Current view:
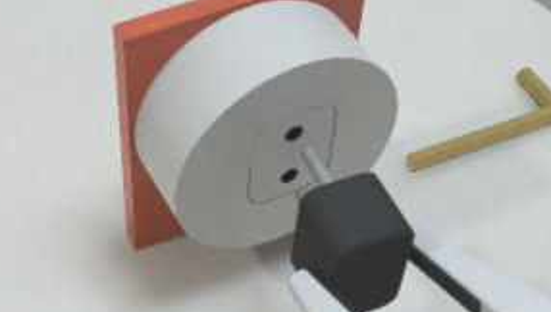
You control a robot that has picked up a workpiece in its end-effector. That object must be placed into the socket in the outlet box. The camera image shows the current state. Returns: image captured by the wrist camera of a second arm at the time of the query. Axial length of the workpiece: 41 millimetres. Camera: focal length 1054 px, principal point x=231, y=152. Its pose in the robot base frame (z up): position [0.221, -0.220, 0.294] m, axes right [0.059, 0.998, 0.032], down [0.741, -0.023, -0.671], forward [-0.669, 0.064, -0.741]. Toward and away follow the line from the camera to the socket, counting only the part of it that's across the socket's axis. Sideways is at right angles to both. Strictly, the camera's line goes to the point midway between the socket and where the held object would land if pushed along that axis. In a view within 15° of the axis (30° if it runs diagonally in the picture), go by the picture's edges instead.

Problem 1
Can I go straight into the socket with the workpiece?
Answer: Not yet. Tilt the workpiece's tail end 4 deg right, pivoting on its tip. Move the workpiece 2.8 mm away from the camera. Then slide it straight in.

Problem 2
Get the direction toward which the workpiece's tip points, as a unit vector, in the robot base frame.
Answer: [-0.94, -0.34, 0.02]

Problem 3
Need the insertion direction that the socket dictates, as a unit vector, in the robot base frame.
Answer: [-0.91, -0.41, 0.00]

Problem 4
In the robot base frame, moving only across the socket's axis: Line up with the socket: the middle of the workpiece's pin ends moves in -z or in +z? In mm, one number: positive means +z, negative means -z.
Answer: -2.4

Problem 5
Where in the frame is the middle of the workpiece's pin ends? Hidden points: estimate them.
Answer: x=303, y=171

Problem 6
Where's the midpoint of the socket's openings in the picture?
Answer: x=291, y=155

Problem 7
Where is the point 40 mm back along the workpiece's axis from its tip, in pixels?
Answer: x=366, y=276

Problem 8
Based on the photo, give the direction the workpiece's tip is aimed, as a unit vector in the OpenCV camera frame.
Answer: [-0.39, -0.70, 0.59]

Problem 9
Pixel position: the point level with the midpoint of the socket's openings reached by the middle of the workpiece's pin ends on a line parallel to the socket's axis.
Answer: x=288, y=151

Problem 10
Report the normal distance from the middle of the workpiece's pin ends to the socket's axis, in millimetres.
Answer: 2.8 mm
